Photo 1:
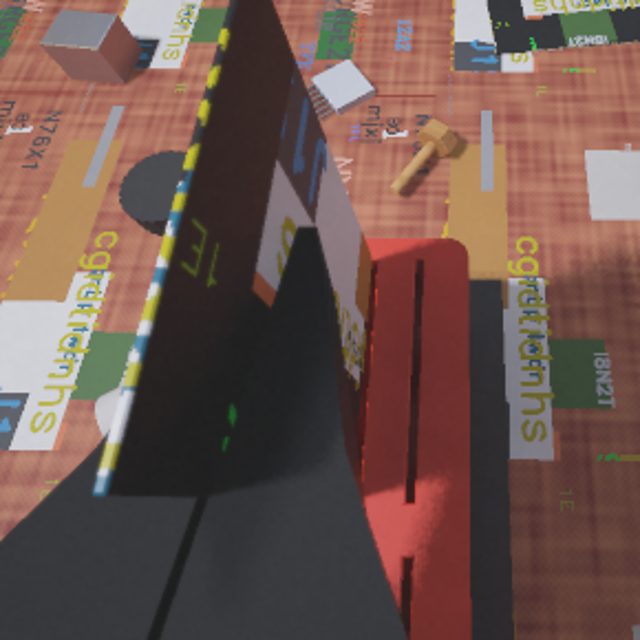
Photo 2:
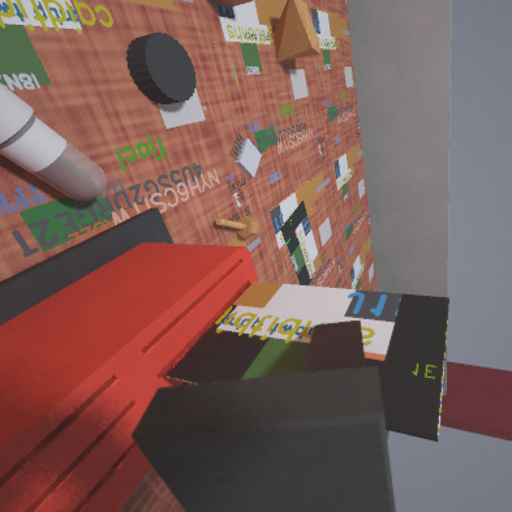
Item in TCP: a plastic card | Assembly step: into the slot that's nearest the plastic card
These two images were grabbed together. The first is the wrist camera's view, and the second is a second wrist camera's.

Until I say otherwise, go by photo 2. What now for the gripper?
It's lined up and straight, so push it straight in.
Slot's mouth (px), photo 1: [365, 369]
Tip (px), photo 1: [361, 366]
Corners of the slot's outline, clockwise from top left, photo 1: [370, 261], [377, 261], [358, 500], [349, 500]
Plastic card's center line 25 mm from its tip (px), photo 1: [338, 337]
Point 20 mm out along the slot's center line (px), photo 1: [348, 347]
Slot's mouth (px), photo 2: [212, 321]
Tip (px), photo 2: [217, 321]
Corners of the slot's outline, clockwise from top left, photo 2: [248, 280], [249, 283], [161, 377], [158, 374]
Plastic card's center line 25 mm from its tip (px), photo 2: [271, 329]
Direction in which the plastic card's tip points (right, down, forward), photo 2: [-0.93, -0.03, 0.36]
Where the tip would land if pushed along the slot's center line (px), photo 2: [211, 320]
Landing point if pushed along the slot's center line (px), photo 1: [363, 369]
